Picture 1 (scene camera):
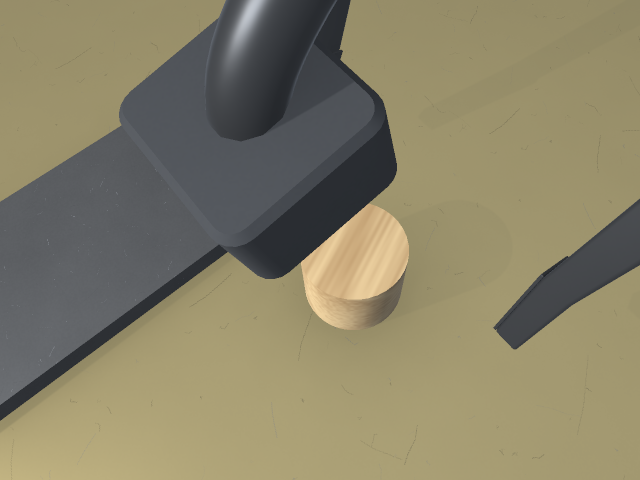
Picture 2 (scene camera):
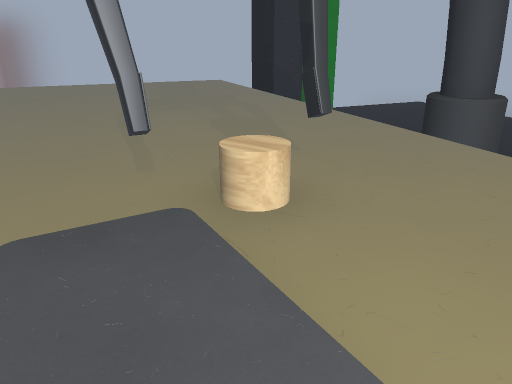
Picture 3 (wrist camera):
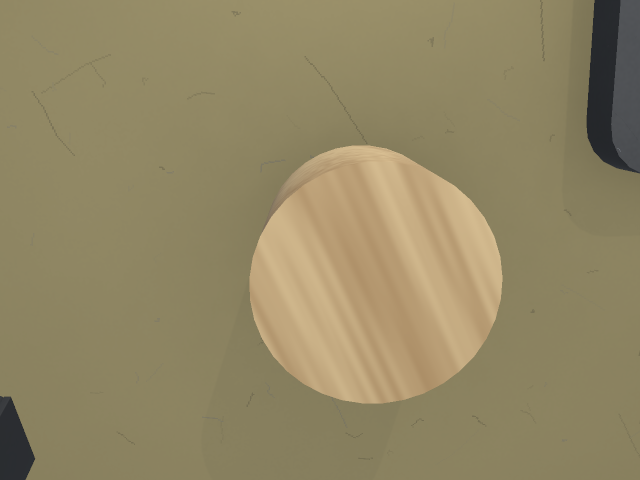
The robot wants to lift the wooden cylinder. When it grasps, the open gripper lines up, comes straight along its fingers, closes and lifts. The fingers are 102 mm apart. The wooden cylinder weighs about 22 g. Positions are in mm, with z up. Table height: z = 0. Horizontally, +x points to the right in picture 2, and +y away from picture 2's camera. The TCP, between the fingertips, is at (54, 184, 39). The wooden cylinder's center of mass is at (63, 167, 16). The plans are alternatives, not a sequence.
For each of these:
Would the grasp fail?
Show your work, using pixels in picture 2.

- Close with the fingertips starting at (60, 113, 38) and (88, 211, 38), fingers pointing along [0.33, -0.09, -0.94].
Open fingertips: (245, 159) and (294, 116)
Their height above the table: 38 mm
Way in: clear.
Between the pads: nothing. They close 4 mm short of it.
Answer: Yes.

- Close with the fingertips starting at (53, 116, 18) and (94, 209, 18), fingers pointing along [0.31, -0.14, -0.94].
Open fingertips: (230, 202) and (303, 147)
Their height above the table: 18 mm
Way in: clear.
The fingers overlap it by 17 mm from their tips.
Width at the pads: 37 mm
Once gripped, the pads press on it head-on.
Weight: about 22 g
Center of mass: (255, 171)
The pads can hold that.
Answer: No.

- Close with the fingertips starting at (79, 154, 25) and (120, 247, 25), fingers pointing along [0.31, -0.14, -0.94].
Open fingertips: (286, 160) and (334, 124)
Their height above the table: 25 mm
Way in: a finger hits the wooden cylinder at (269, 149).
Answer: Yes.

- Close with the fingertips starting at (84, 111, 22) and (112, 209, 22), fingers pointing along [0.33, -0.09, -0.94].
Open fingertips: (305, 196) and (332, 140)
Their height above the table: 22 mm
Way in: clear.
Between the pads: nothing. They close 5 mm to the side of it.
Answer: Yes.

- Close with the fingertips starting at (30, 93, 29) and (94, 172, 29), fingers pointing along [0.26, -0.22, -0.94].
Open fingertips: (160, 199) and (311, 145)
Their height above the table: 29 mm
Way in: clear.
The fingers overlap it by 6 mm from their tips.
They only catch its edge, so the first finger pushes it aside.
Answer: Yes.
